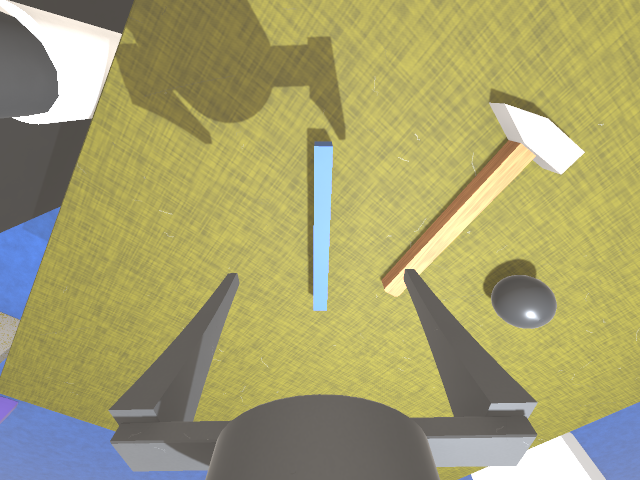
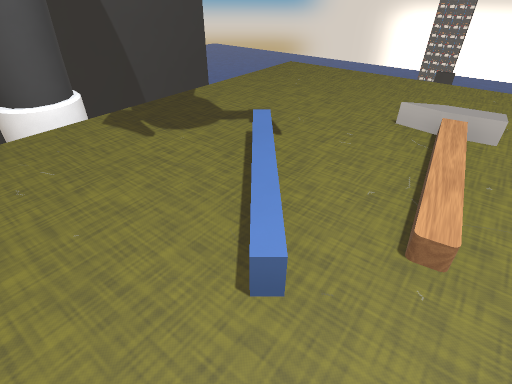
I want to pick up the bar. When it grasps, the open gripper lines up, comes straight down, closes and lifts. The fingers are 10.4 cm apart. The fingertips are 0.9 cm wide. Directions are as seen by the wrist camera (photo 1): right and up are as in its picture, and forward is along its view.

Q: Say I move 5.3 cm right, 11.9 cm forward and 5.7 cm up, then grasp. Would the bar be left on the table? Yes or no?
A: Yes

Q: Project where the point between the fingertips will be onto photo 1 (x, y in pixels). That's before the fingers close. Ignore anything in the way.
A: (370, 207)

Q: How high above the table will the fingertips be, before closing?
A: 1.3 cm
